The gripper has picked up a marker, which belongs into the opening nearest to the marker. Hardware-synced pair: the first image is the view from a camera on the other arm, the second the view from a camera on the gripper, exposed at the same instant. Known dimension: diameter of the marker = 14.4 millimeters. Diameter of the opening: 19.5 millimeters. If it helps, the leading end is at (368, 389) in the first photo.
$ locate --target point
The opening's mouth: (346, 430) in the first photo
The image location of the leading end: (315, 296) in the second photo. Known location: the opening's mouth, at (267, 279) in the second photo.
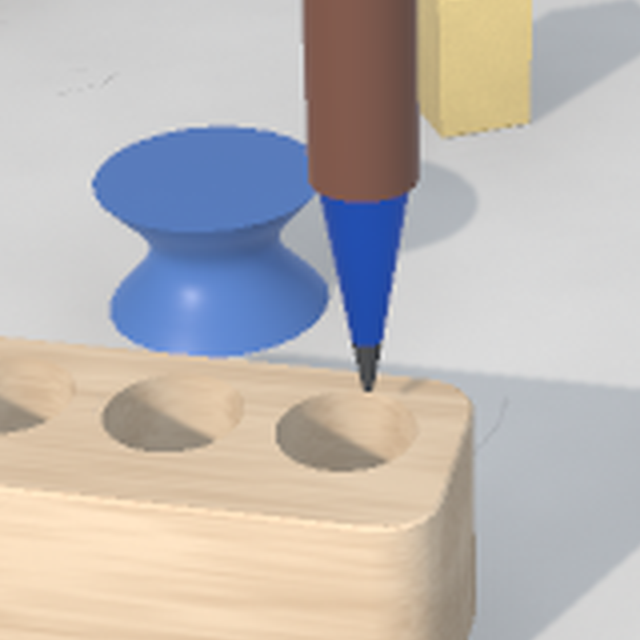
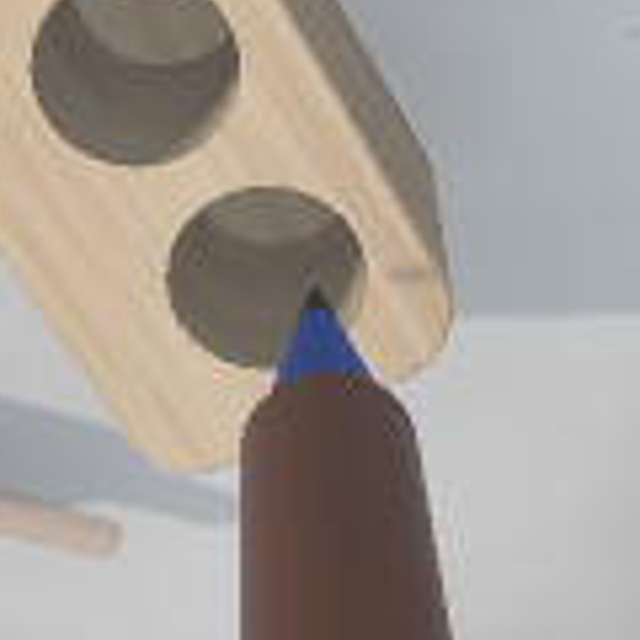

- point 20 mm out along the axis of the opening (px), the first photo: (340, 303)
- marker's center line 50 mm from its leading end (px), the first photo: (360, 46)
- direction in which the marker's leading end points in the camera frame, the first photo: [-0.02, 0.87, 0.49]
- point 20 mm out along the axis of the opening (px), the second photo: (262, 369)
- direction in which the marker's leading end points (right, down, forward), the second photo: [-0.05, -0.57, 0.82]
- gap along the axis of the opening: 4 mm
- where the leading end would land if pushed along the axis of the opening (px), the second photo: (314, 278)
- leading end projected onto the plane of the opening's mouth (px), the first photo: (369, 415)

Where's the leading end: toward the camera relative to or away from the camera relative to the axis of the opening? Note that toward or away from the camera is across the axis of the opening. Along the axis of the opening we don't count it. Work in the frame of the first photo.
away

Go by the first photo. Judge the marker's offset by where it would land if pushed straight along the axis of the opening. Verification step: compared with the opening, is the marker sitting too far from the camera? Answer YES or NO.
YES

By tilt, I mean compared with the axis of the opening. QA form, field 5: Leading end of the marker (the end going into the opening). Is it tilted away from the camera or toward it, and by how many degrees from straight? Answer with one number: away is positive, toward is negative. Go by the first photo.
-2°

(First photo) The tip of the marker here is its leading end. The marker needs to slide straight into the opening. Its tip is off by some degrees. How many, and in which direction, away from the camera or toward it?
2 degrees, toward the camera.
